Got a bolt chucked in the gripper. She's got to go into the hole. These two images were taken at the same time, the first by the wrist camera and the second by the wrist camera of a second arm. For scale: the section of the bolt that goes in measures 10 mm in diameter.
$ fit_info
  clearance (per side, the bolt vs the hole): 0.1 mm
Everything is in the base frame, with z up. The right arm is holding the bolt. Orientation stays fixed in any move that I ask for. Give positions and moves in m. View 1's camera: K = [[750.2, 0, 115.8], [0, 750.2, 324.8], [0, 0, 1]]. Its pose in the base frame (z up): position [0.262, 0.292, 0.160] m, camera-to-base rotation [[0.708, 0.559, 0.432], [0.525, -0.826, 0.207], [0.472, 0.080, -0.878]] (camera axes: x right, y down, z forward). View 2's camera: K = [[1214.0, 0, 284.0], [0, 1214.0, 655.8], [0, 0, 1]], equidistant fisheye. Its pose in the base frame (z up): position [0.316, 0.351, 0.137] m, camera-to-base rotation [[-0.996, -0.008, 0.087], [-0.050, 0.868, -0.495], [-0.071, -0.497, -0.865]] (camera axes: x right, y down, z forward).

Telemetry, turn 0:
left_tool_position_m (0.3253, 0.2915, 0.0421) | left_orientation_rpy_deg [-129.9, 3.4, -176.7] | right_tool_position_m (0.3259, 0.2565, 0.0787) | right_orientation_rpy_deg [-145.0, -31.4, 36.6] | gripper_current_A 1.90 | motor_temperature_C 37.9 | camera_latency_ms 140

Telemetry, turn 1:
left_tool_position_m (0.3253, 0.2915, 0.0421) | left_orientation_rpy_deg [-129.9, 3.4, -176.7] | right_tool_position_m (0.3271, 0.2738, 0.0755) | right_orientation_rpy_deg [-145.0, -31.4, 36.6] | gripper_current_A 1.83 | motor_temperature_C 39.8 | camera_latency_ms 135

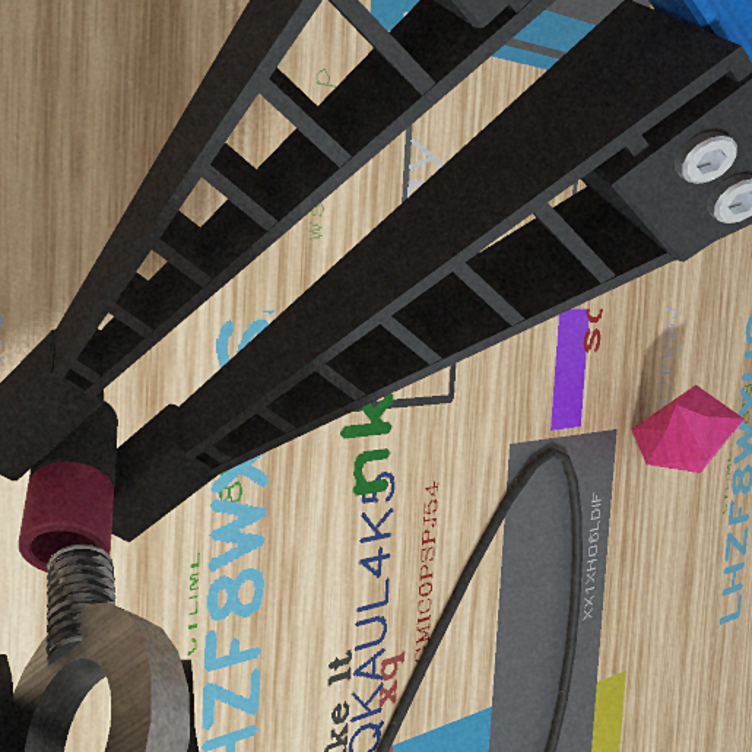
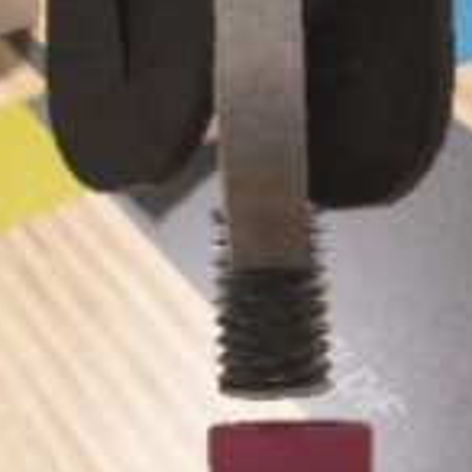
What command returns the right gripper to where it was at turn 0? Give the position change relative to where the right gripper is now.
(-0.0012, -0.0173, 0.0032)
